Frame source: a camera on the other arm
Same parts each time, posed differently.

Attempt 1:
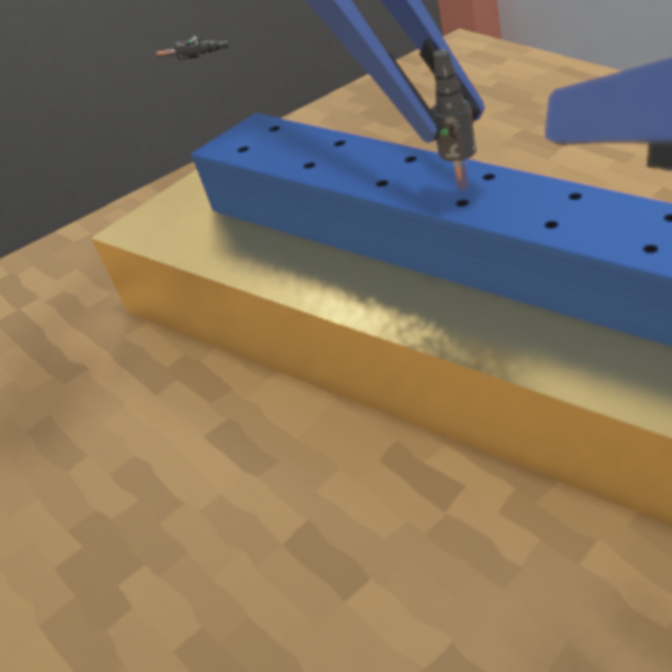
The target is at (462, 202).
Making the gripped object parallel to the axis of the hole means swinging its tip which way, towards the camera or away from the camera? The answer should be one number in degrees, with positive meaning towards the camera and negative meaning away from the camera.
0
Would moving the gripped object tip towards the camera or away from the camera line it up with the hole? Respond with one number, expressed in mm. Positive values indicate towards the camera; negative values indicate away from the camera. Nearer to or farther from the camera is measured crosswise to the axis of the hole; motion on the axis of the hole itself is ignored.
0.3
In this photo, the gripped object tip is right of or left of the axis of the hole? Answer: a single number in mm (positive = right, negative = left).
1.1
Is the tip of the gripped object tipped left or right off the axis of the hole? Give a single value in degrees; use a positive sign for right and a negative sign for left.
0

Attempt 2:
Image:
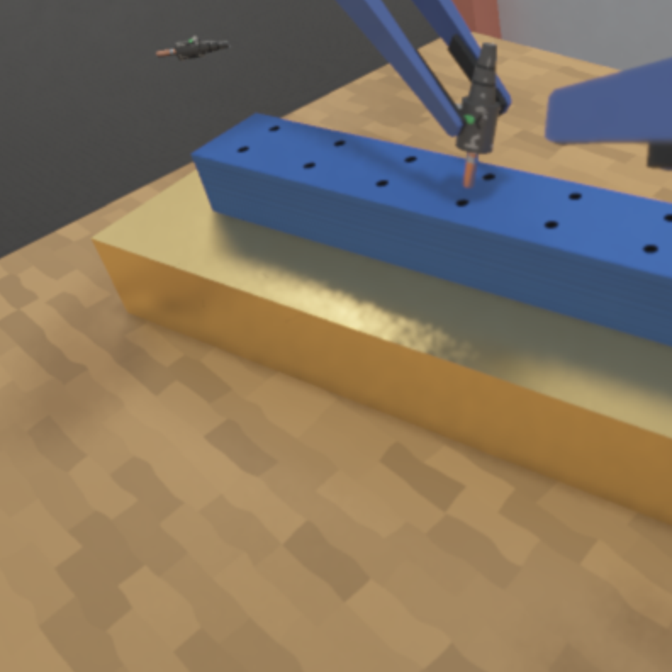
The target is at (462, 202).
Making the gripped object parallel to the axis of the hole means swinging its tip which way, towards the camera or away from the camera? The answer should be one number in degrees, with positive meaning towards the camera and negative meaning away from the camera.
-11
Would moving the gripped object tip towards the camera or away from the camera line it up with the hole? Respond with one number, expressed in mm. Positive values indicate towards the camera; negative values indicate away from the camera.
1.7
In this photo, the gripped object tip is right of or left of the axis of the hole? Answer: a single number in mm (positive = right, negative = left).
2.6
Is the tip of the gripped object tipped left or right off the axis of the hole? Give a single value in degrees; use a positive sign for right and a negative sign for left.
-17

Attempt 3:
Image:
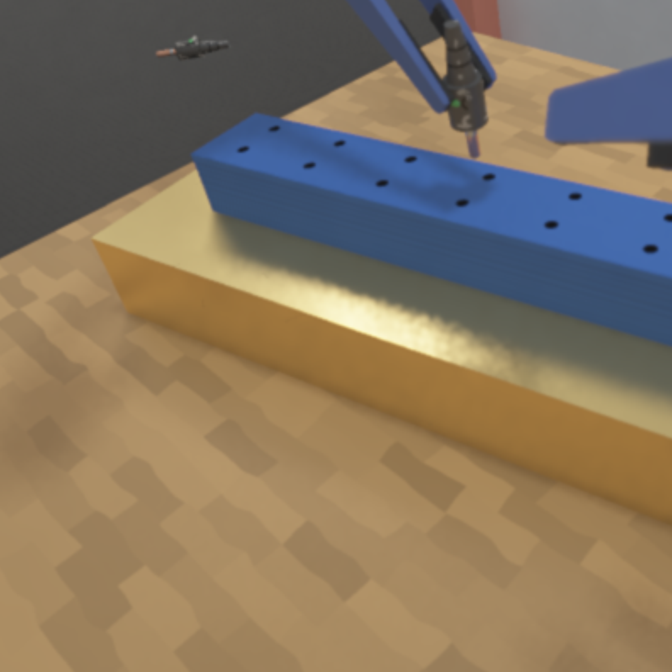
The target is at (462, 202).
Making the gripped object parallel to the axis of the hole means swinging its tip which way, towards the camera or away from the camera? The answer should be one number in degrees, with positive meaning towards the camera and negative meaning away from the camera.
5
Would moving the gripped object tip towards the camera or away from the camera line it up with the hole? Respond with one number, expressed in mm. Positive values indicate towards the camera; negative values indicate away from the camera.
4.1
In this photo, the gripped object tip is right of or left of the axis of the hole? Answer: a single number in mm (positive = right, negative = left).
6.2
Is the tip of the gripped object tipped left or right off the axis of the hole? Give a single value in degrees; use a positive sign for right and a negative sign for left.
1

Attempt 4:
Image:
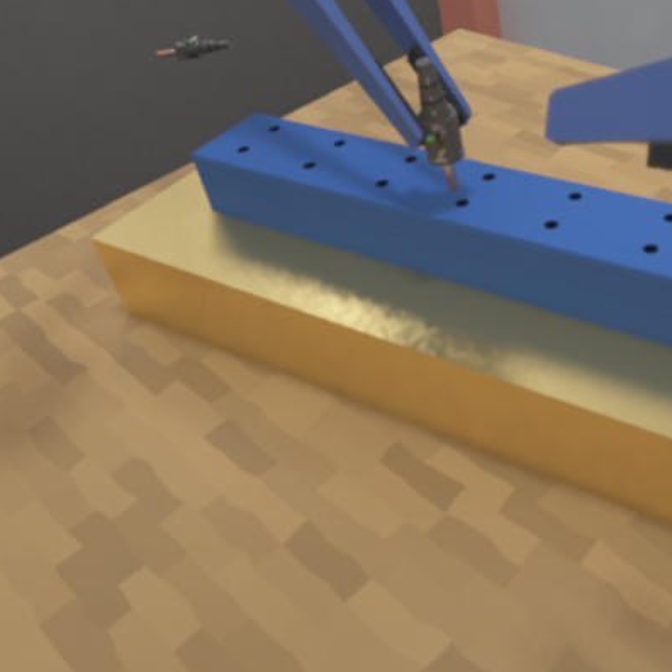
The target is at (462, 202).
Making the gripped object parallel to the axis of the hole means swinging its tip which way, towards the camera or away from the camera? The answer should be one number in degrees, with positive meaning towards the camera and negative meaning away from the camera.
4
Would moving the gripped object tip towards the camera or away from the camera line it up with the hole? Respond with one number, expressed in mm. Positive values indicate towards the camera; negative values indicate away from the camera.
2.6
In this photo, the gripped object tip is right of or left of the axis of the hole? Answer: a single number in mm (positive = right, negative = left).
-1.7
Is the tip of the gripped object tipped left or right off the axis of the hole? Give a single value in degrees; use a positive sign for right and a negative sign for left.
3

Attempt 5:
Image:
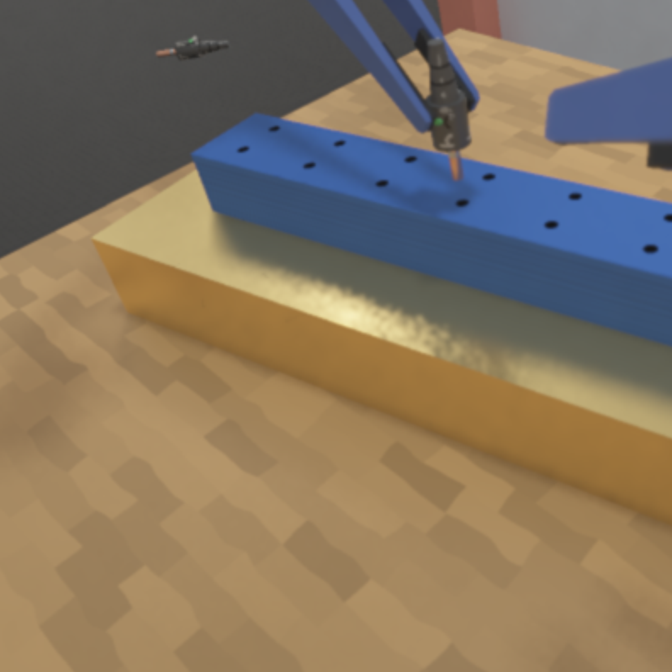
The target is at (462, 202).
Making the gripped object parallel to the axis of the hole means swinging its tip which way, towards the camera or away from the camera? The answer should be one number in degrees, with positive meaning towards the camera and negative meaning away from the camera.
0
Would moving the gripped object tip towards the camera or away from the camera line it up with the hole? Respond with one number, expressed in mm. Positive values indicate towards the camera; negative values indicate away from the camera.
0.0
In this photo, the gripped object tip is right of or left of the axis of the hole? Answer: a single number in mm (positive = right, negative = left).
0.0
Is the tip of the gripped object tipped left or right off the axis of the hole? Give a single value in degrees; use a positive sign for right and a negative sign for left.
0

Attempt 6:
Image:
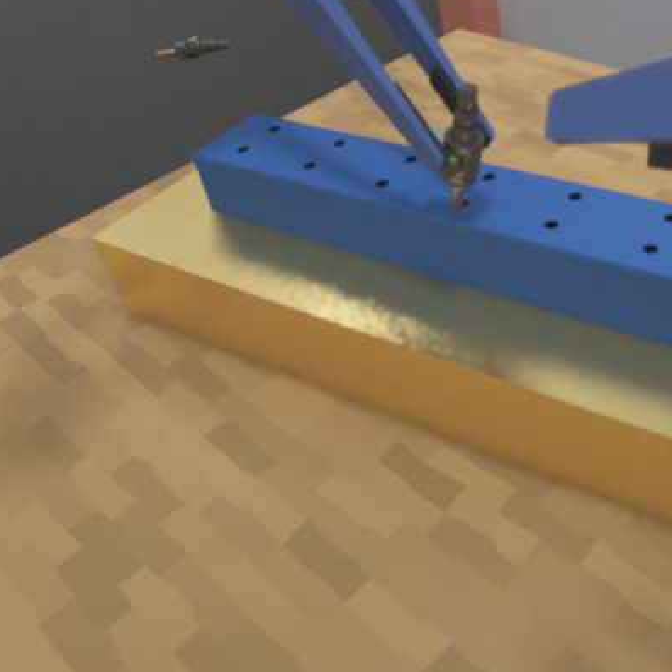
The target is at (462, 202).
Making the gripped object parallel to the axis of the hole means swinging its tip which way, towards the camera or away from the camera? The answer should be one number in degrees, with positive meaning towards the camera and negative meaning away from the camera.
10
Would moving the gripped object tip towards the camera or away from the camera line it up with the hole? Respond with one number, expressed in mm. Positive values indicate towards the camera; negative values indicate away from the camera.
-2.4
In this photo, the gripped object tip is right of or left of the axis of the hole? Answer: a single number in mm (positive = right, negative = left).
-2.1
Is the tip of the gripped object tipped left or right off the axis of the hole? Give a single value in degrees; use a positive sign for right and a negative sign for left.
-12

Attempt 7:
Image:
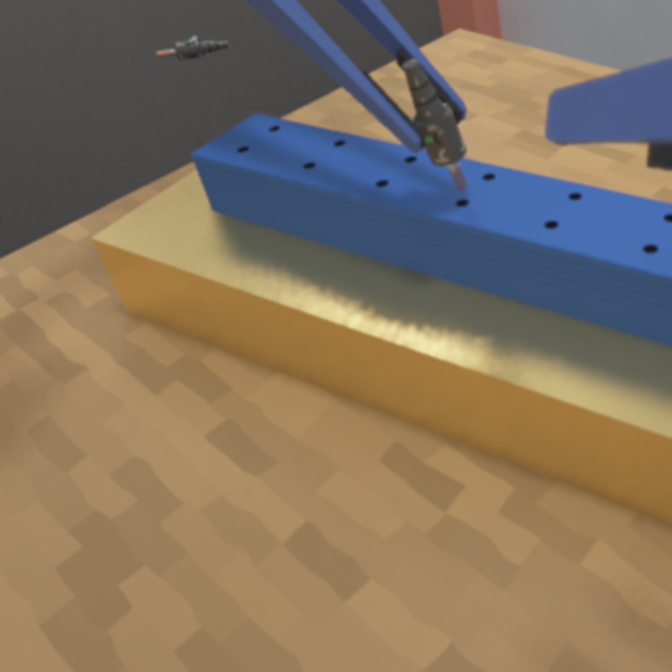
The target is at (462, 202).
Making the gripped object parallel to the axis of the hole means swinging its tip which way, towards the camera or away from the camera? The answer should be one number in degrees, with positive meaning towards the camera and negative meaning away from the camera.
3
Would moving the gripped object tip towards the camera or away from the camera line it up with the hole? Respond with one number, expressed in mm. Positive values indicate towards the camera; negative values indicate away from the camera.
1.4
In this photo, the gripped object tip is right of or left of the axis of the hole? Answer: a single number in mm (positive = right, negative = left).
0.8
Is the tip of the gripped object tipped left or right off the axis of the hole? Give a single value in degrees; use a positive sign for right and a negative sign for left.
11
